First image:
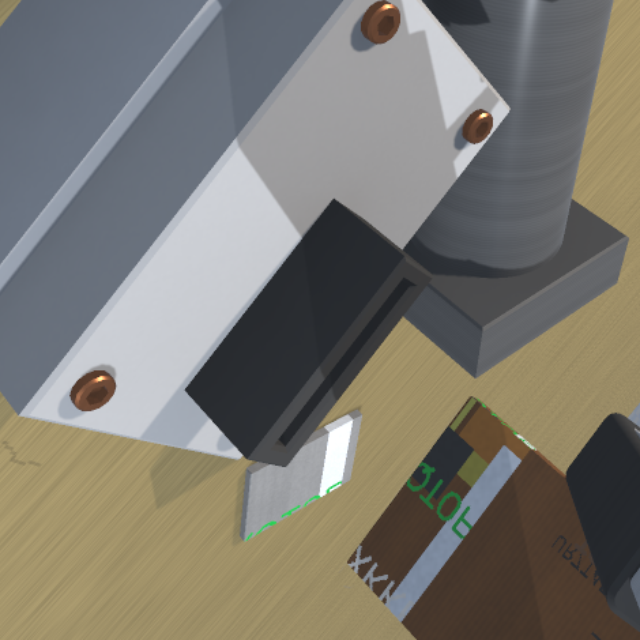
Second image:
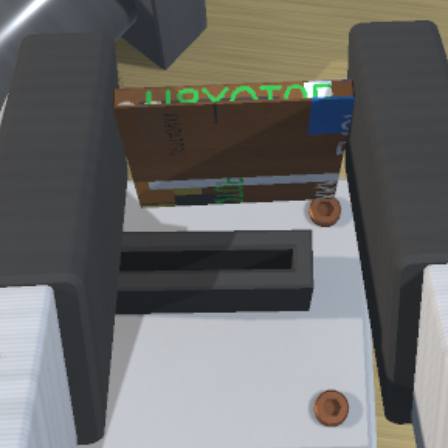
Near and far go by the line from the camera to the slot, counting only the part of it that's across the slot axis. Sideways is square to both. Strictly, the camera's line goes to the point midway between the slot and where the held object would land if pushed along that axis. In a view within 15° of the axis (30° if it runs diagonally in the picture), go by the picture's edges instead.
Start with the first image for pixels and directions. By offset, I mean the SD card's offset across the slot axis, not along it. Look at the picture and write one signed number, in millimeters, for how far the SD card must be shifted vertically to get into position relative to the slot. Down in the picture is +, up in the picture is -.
-4 mm

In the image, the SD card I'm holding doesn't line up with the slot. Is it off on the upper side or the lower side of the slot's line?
lower

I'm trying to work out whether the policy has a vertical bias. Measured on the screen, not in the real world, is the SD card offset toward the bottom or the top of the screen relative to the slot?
Bottom

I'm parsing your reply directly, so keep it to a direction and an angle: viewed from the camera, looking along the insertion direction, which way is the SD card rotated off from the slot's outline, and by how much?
counterclockwise 2°

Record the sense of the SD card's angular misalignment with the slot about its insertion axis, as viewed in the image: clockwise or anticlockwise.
anticlockwise

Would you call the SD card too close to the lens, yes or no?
No

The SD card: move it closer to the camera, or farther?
Closer
